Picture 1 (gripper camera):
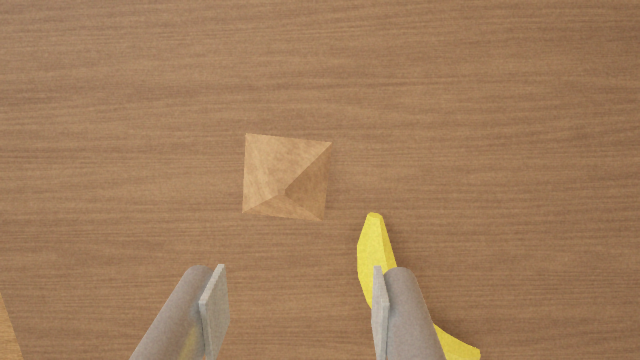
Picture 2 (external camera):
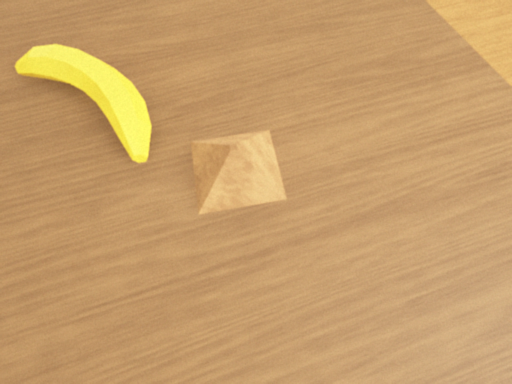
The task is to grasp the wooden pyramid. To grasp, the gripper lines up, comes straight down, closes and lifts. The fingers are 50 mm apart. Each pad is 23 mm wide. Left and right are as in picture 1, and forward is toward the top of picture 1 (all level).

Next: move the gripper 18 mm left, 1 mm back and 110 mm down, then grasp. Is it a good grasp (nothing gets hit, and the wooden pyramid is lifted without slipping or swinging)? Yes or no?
No

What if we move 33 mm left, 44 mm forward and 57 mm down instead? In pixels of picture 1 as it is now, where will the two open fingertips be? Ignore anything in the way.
(180, 134) and (290, 134)

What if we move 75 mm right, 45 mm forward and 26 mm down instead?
(438, 149) and (575, 149)

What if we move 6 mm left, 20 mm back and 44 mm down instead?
(241, 273) and (347, 274)

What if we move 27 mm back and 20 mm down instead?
(244, 319) and (364, 321)

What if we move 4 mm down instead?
(229, 286) and (370, 288)

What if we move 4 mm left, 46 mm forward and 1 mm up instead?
(202, 167) and (365, 168)
